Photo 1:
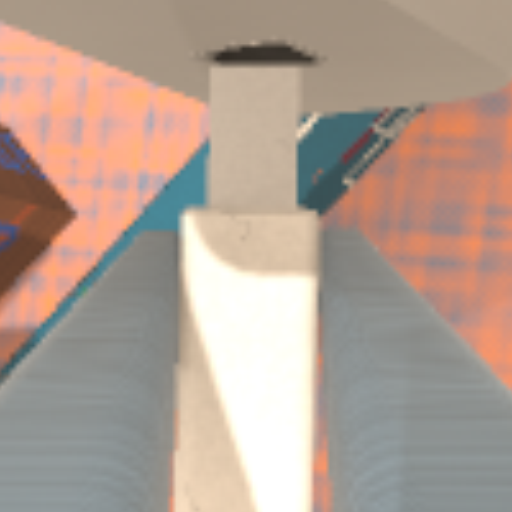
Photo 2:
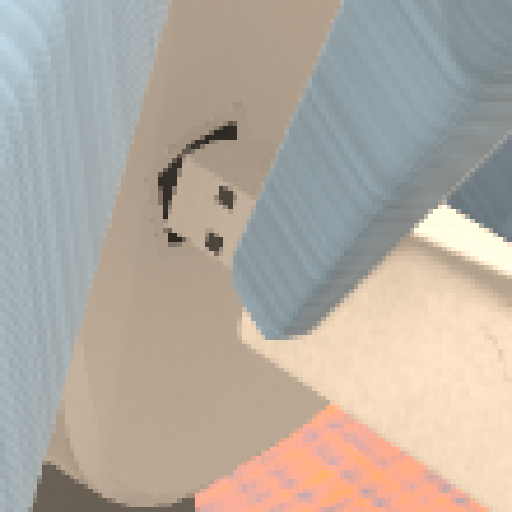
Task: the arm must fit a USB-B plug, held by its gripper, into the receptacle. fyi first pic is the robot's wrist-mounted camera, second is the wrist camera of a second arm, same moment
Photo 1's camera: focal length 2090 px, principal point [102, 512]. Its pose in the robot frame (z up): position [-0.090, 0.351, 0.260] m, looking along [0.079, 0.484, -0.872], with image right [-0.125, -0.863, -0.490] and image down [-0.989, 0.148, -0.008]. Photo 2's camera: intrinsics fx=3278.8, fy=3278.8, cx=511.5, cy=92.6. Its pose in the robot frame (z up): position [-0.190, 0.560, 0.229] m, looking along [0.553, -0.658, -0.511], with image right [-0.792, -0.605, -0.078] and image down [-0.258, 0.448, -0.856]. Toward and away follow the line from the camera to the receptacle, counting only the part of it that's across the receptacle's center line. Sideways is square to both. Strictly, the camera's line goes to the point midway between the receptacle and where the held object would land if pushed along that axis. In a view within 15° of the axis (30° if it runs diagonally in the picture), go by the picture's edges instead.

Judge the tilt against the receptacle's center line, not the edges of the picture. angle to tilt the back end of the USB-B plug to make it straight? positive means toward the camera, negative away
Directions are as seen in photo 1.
+3°

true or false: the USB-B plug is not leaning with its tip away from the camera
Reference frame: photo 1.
true

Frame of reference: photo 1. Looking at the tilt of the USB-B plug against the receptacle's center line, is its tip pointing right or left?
Right

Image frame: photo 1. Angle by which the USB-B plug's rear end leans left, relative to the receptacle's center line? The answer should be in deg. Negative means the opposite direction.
2

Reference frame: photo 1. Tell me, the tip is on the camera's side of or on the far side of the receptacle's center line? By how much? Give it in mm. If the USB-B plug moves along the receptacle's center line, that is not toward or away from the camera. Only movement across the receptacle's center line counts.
Camera's side, 0.5 mm

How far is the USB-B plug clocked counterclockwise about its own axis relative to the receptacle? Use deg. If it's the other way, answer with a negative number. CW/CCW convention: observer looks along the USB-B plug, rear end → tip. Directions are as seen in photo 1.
-25

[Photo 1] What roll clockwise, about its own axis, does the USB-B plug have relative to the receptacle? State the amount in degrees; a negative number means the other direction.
25
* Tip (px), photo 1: [255, 70]
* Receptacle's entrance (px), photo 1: [260, 57]
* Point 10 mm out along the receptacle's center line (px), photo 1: [260, 176]
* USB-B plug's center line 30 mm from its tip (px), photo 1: [245, 429]
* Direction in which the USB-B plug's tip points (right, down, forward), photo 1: [0.03, -1.00, -0.05]
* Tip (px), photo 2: [210, 188]
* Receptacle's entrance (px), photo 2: [202, 188]
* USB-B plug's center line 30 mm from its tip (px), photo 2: [480, 361]
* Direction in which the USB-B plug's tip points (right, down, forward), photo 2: [-0.66, -0.37, 0.65]
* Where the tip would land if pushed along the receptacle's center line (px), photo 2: [199, 182]
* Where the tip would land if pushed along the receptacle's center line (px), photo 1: [255, 55]
